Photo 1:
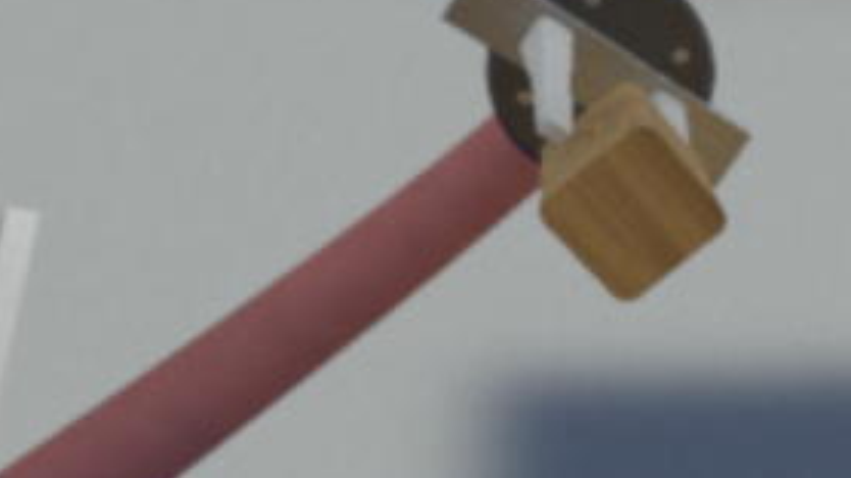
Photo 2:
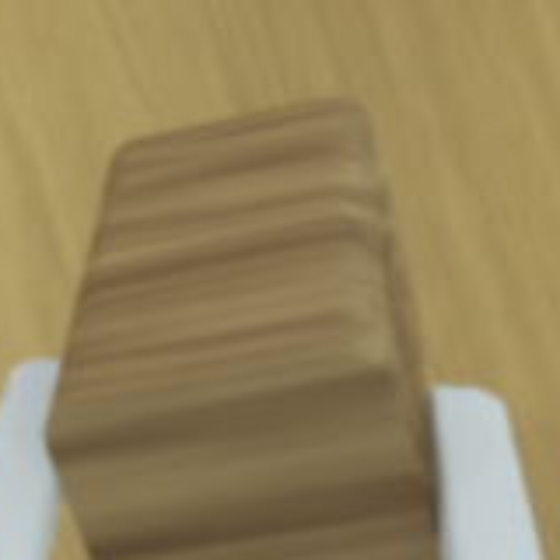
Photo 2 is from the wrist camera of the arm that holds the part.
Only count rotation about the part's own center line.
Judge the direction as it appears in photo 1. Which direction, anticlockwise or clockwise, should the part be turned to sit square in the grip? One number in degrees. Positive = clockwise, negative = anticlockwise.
-17.4
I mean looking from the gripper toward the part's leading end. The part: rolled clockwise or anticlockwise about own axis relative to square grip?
anticlockwise
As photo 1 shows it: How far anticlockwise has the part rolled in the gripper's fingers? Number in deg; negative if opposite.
-17.4
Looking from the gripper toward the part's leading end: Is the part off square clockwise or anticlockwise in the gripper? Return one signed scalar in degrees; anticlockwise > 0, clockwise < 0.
17.4
